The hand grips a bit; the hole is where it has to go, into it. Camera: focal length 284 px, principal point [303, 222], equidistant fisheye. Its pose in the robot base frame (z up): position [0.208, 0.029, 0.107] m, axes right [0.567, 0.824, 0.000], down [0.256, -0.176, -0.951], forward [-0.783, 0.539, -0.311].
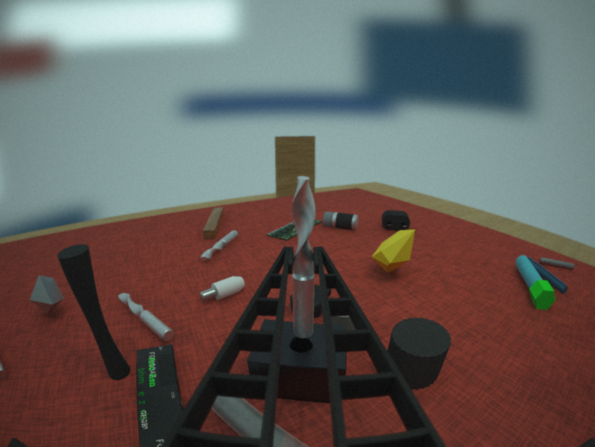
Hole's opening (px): [301, 343]
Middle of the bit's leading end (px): [303, 333]
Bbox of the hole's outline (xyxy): [289, 336, 312, 351]
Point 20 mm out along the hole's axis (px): [301, 315]
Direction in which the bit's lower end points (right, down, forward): [0.00, 0.95, 0.30]
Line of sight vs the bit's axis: 50°
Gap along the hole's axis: 6 mm
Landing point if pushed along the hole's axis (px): [303, 340]
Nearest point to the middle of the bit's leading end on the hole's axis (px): [301, 336]

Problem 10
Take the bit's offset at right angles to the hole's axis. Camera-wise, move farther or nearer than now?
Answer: Nearer

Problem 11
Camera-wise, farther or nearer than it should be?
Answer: Farther

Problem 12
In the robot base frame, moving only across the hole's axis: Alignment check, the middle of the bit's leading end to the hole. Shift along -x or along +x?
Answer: +x

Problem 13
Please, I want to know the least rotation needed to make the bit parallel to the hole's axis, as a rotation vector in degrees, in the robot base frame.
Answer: [0, 1, 0]

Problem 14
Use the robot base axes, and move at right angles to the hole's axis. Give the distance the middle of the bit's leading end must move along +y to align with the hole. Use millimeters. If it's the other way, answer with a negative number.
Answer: -3

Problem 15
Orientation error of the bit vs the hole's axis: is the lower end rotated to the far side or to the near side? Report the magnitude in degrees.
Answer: 1° to the near side

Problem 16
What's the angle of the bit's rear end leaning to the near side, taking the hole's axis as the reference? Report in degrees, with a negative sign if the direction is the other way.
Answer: -1

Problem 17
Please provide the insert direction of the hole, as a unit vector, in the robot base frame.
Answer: [0.00, 0.00, -1.00]
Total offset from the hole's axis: 3 mm
